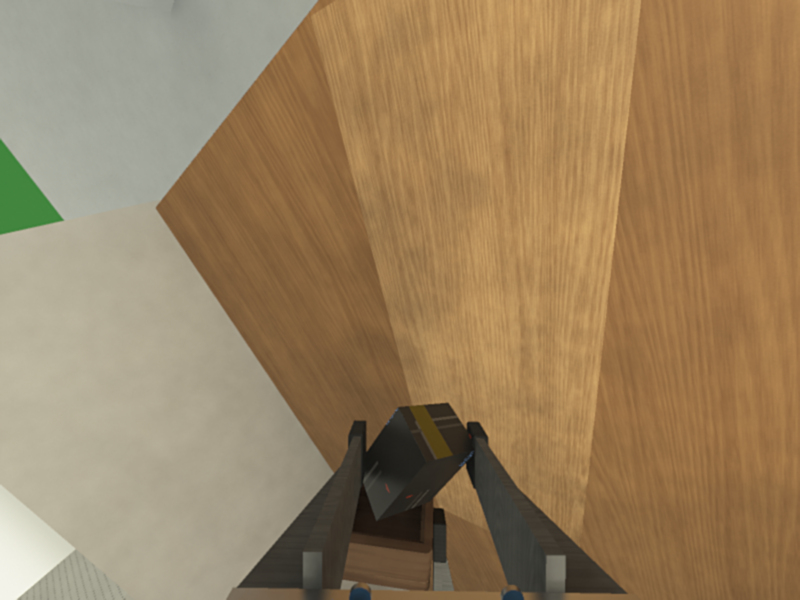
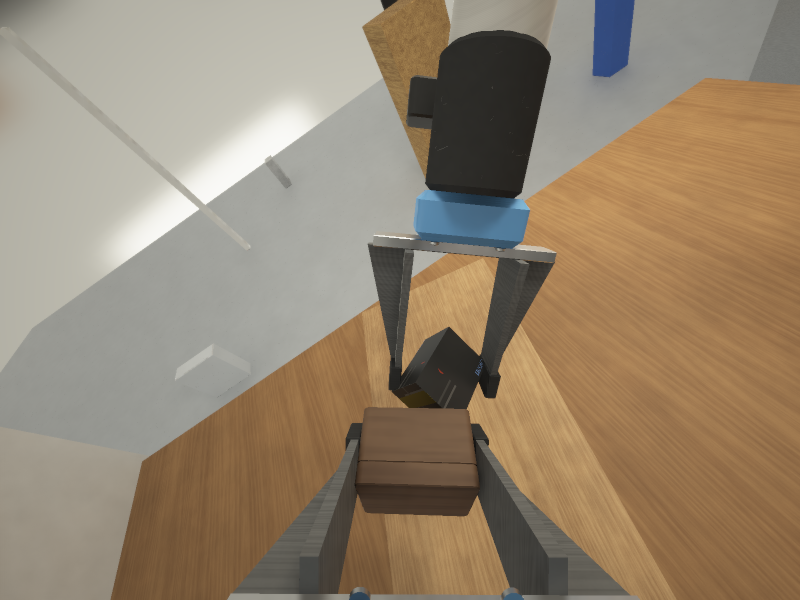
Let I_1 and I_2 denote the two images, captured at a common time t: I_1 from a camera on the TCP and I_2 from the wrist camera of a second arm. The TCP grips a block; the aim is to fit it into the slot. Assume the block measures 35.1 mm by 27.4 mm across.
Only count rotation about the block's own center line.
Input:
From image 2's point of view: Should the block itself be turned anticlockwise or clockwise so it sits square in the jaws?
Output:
Anticlockwise
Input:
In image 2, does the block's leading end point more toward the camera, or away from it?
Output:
Toward
